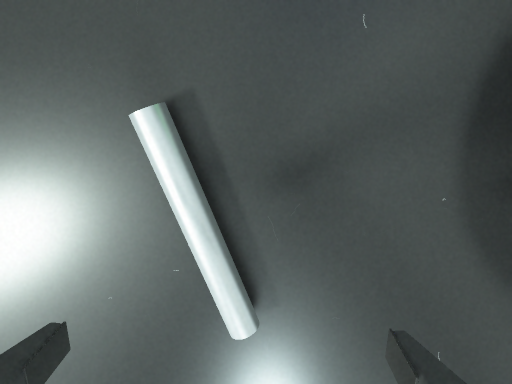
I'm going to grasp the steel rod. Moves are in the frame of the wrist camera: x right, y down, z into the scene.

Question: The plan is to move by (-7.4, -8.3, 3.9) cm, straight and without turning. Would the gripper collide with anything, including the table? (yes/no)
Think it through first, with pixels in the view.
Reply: Path of the gripper's tip: (226, 339) to (66, 109)
Height above the table: 7.1 cm to 1.2 cm
Nothing is in the way.
Answer: no

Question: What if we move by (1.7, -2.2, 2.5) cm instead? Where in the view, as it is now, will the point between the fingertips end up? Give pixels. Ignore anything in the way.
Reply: (275, 254)

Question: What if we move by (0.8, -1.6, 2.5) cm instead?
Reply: (252, 269)

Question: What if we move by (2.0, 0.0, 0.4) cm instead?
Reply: (289, 334)

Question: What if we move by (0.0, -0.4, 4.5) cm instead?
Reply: (235, 286)
